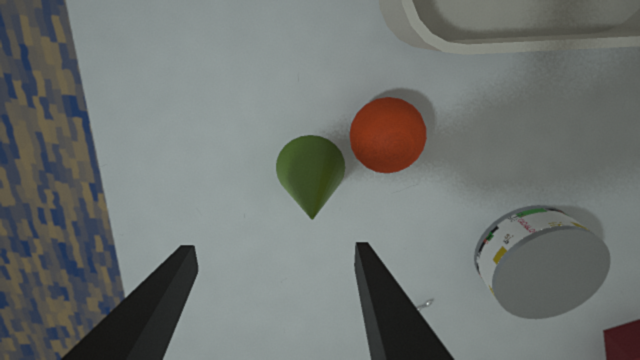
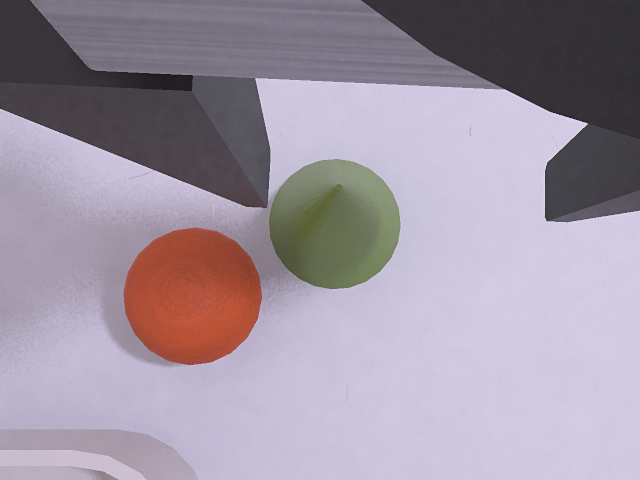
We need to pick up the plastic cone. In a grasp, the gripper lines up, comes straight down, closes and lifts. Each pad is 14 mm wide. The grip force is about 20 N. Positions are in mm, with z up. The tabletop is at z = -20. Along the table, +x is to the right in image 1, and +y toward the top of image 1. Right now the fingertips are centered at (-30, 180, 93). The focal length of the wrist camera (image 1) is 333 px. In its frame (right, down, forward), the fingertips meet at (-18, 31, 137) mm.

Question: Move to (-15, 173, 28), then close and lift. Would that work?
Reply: Yes

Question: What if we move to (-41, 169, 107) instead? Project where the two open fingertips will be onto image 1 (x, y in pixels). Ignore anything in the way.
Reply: (160, 304) and (330, 300)

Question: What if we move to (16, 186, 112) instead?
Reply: (308, 273) and (487, 269)
